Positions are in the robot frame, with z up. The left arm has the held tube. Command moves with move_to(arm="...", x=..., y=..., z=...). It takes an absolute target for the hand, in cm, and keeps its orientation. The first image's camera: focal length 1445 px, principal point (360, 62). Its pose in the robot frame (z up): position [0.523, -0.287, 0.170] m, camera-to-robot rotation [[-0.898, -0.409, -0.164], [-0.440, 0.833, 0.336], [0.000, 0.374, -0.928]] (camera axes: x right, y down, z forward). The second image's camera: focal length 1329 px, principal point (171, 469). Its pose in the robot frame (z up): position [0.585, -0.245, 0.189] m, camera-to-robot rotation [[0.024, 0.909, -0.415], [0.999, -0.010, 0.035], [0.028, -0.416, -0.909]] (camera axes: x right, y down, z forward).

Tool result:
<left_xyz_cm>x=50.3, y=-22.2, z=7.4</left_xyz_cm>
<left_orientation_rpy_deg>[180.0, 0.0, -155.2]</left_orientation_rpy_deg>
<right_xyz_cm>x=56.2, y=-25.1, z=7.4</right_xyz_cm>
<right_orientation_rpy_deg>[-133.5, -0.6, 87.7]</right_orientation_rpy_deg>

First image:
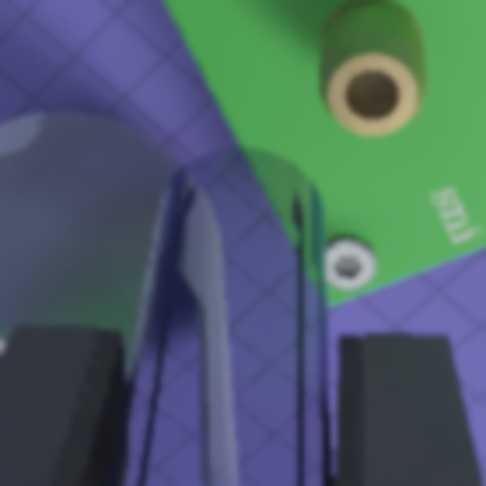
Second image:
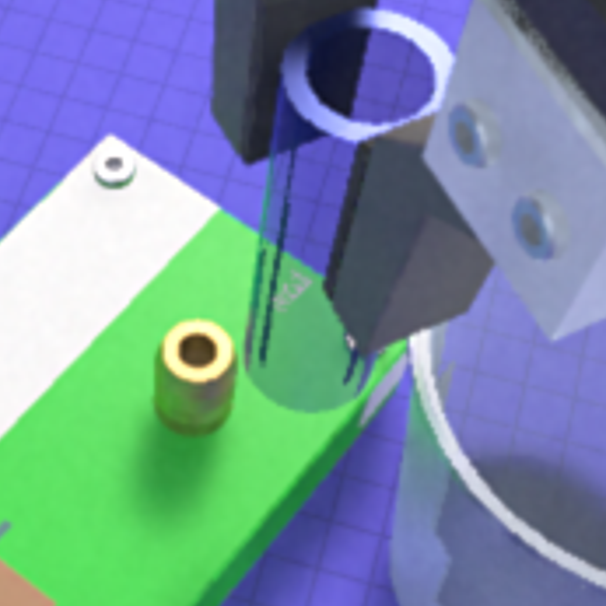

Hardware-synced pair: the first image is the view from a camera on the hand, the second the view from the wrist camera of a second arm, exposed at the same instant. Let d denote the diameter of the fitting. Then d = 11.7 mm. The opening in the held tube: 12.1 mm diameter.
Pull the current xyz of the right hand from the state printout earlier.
x=56.2, y=-25.1, z=7.4

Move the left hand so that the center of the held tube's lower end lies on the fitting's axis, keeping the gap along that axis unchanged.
move_to(arm="left", x=49.5, y=-23.5, z=7.4)

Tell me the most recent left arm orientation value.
[180.0, 0.0, -155.2]

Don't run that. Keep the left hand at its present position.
move_to(arm="left", x=50.3, y=-22.2, z=7.4)
